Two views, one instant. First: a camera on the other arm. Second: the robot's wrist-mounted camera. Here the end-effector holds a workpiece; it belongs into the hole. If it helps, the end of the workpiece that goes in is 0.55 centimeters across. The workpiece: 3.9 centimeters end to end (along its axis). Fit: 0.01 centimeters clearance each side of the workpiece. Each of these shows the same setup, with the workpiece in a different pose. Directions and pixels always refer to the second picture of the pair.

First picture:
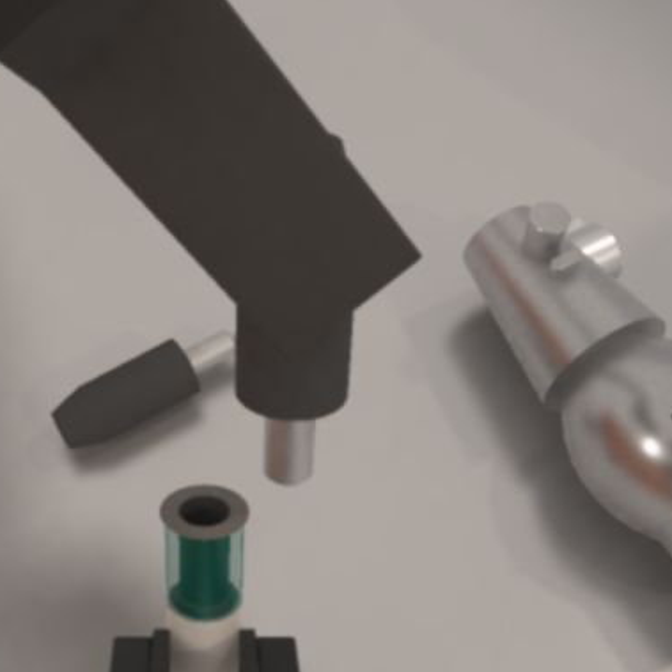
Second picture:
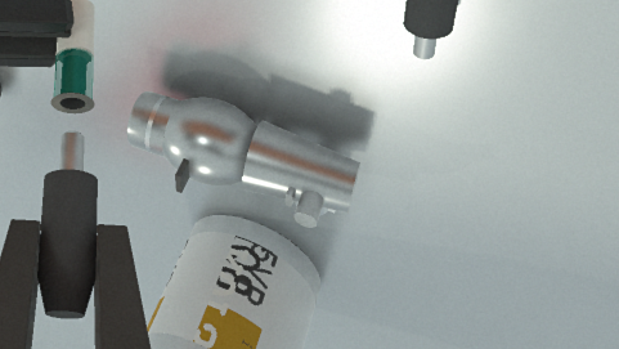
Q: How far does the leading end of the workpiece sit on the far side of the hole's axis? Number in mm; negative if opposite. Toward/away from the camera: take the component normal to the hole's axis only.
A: 9.4
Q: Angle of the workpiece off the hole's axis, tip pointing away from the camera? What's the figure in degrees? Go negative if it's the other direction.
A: 0
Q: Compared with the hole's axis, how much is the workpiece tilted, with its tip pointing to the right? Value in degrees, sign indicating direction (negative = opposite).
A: 0
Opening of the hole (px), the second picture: x=72, y=103
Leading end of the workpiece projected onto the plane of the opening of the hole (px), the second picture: x=73, y=122
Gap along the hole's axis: 3.1 mm

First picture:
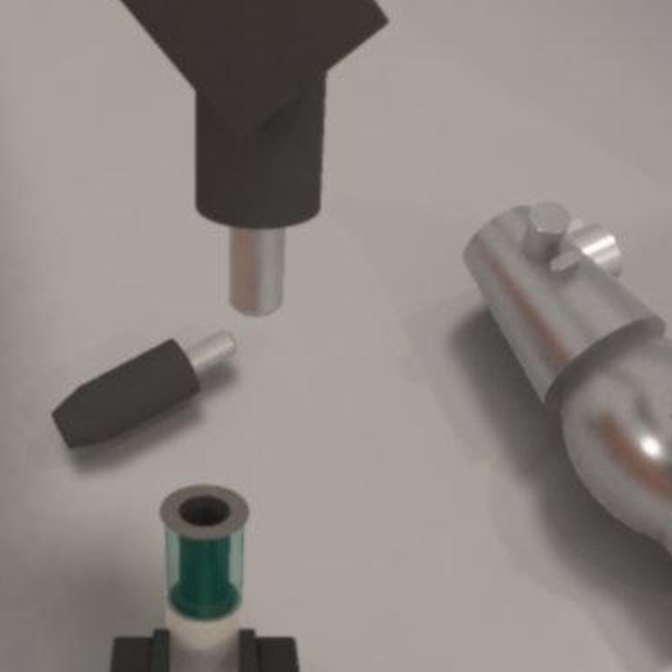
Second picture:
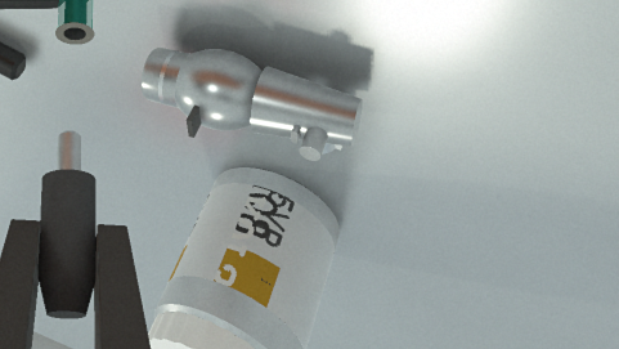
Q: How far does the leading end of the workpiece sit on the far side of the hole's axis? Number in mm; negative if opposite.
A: 5.1
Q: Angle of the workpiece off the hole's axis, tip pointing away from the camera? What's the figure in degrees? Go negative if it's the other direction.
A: 0
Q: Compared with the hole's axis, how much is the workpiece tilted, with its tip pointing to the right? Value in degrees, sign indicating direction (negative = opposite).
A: -1
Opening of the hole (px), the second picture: x=74, y=33
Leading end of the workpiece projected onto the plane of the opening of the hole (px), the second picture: x=73, y=44
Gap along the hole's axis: 24.9 mm

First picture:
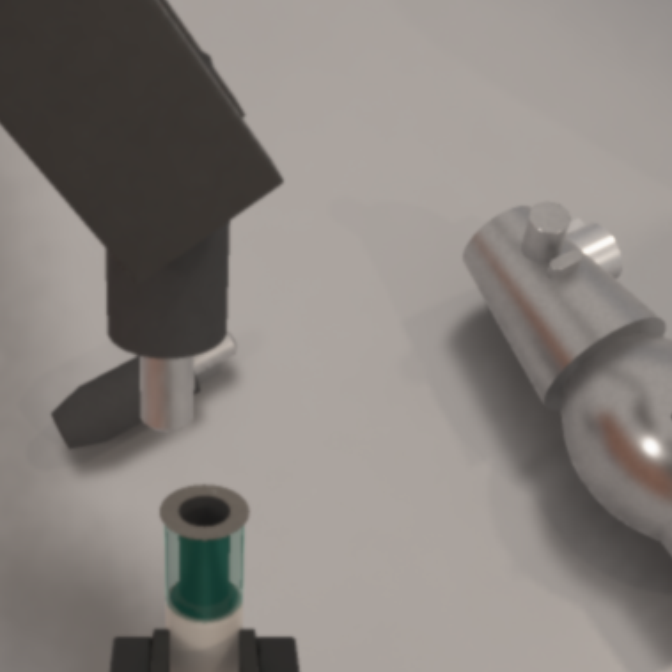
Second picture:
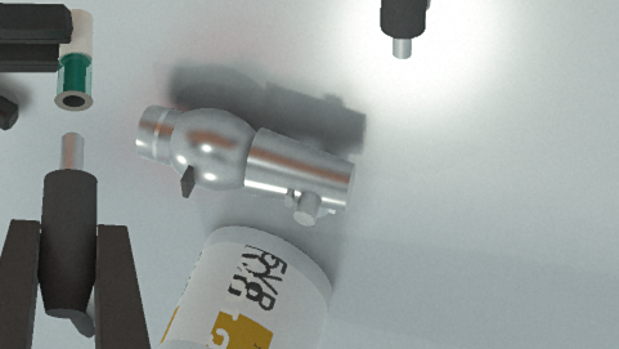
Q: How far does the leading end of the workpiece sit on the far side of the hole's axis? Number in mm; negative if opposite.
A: -4.0
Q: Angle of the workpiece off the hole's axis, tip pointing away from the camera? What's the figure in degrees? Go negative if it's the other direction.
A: -1
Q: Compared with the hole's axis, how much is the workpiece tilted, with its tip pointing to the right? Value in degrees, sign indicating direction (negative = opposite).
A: 0
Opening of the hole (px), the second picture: x=73, y=101
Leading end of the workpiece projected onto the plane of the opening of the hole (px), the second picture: x=74, y=92
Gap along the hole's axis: 11.9 mm
